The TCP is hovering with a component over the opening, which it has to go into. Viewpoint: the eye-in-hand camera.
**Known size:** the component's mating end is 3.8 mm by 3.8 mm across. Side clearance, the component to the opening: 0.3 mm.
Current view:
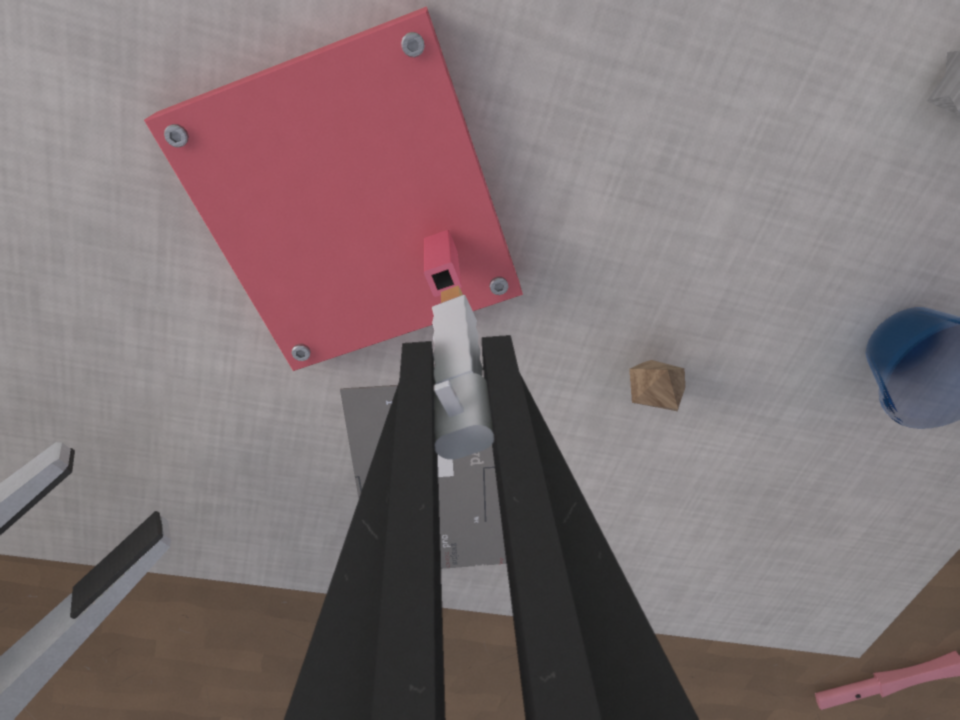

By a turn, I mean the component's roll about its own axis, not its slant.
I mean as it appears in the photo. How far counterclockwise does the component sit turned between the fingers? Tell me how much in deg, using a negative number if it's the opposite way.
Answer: 19
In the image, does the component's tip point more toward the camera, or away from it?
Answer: Away
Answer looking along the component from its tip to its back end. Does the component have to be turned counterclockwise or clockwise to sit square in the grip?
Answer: Counterclockwise
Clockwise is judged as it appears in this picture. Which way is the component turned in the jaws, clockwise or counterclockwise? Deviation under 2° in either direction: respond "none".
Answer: Counterclockwise
